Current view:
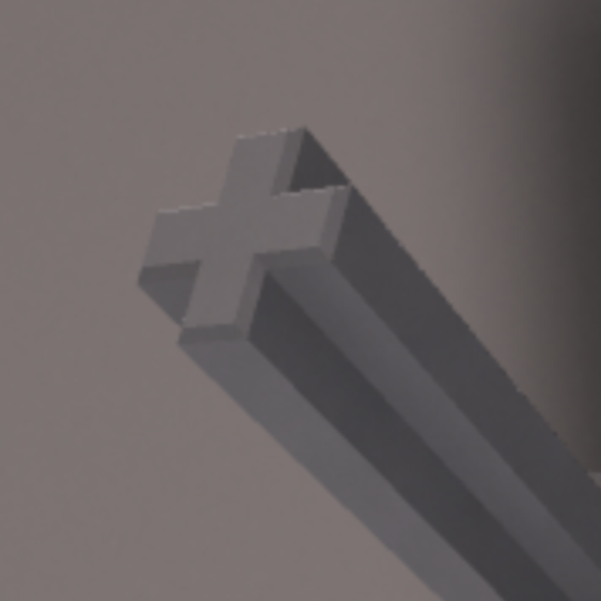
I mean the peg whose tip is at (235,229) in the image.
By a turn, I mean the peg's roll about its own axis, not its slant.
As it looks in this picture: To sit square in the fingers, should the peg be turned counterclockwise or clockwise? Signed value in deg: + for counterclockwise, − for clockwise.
15

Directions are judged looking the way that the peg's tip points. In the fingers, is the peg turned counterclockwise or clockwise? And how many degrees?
counterclockwise, 15 degrees

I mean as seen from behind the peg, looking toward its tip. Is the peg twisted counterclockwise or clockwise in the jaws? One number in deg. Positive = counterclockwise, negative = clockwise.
15
